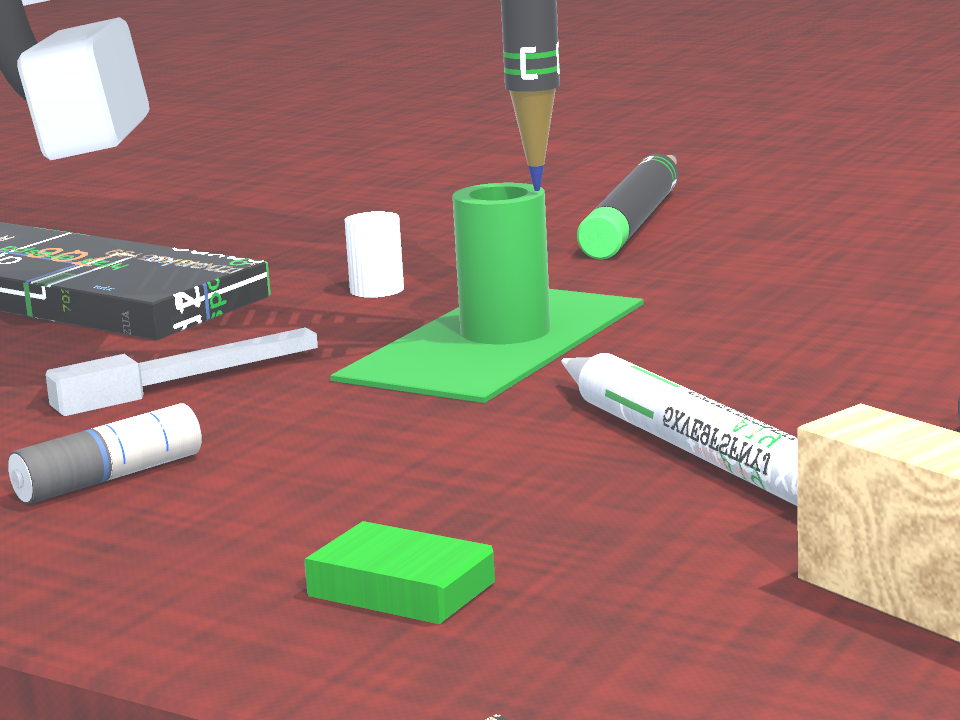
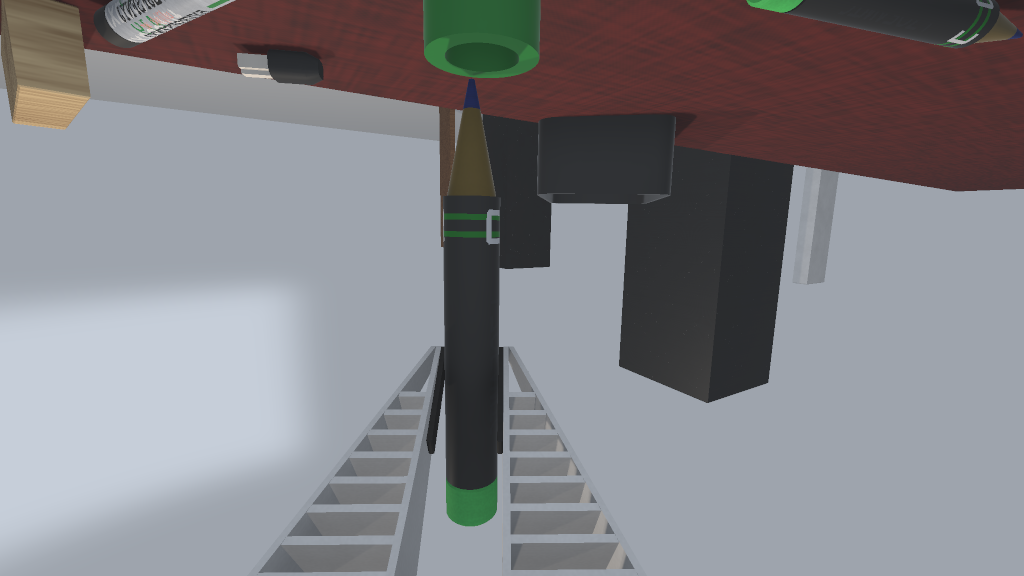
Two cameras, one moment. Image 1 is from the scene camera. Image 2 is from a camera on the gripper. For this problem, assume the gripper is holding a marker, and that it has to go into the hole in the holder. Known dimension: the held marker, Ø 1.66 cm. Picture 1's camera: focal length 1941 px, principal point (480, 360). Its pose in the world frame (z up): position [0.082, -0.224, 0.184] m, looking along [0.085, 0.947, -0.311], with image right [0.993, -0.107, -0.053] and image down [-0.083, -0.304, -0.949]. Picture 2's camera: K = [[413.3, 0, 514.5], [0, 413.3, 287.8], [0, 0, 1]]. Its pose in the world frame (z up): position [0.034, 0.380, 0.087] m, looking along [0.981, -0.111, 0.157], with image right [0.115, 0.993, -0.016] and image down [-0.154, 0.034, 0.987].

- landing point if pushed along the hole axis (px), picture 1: (537, 194)
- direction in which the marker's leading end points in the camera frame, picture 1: [0.05, 0.95, 0.31]
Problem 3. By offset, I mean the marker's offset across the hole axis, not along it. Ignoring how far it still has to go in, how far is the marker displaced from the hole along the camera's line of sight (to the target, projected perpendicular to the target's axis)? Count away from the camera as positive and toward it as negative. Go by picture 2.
+12.2 mm
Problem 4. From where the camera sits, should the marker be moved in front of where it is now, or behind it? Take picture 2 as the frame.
in front
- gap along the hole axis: 1.2 mm
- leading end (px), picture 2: (471, 79)
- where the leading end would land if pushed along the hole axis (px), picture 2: (471, 75)
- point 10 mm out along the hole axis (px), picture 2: (482, 100)
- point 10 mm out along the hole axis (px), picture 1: (496, 161)
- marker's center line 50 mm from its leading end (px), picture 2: (471, 258)
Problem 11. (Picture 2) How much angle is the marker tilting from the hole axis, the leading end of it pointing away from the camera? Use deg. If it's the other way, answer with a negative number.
0
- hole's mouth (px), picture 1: (498, 193)
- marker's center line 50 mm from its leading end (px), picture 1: (529, 26)
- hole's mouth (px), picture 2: (482, 58)
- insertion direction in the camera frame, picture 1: [0.05, 0.95, 0.31]
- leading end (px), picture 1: (537, 190)
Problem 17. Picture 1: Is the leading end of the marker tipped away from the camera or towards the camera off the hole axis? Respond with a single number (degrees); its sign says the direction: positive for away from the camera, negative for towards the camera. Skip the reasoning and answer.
0
